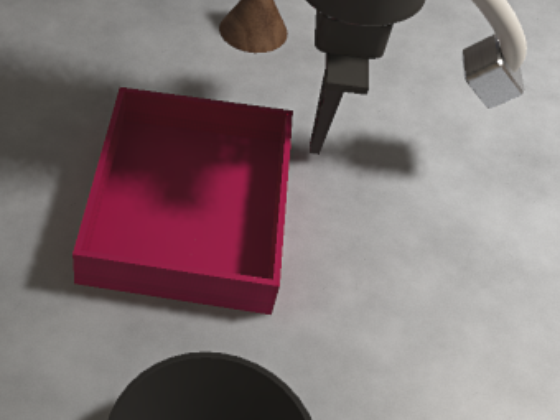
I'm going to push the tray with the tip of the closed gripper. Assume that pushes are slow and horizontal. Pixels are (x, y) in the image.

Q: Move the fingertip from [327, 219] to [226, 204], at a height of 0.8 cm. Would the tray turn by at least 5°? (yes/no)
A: no
